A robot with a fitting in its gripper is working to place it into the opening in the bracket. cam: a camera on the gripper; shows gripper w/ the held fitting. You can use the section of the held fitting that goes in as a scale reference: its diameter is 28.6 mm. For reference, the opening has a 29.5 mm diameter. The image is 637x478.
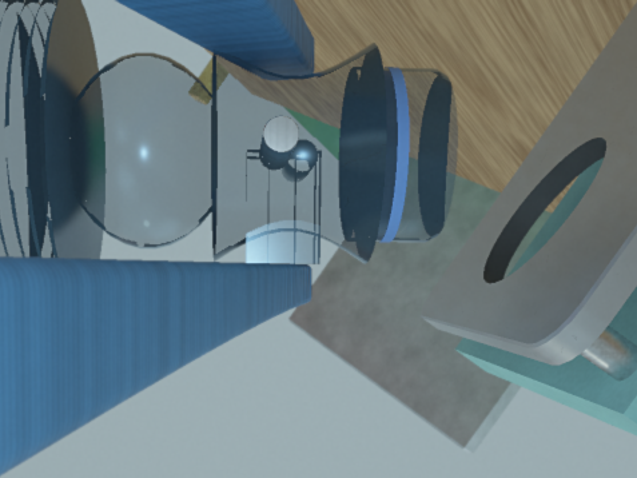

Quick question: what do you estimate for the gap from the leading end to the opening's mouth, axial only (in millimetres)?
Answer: 19.5 mm
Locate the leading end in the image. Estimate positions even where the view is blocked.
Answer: (435, 157)
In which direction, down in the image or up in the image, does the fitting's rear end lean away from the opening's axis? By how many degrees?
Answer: Down, 33 deg
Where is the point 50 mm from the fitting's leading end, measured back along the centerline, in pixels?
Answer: (137, 152)
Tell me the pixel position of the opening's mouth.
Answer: (541, 211)
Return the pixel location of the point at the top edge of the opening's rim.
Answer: (601, 137)
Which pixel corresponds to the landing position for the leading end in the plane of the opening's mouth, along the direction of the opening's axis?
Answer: (527, 224)
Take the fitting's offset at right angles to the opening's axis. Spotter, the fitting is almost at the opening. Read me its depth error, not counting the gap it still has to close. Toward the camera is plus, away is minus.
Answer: -1.5 mm
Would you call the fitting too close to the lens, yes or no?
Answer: No
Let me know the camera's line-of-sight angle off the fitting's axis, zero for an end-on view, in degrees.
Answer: 76 deg
